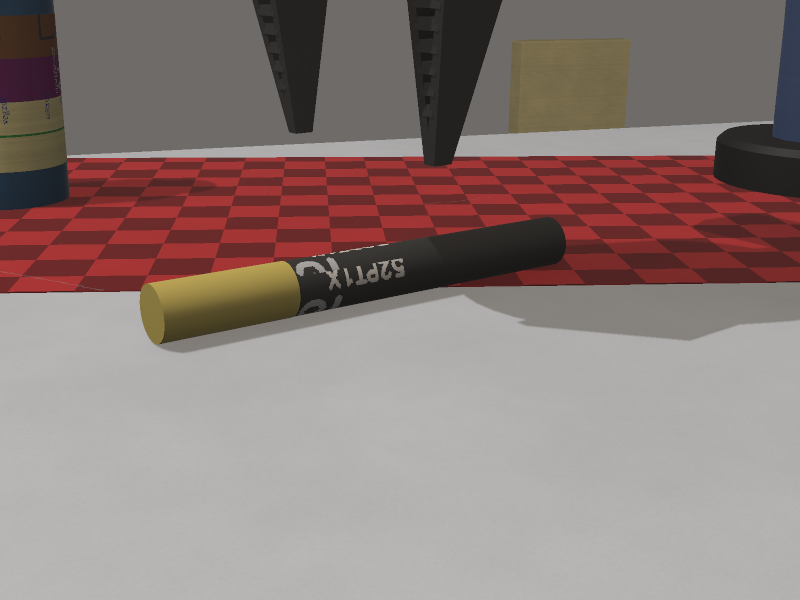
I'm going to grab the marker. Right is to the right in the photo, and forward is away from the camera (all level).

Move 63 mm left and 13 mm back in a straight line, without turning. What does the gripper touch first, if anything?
Nothing
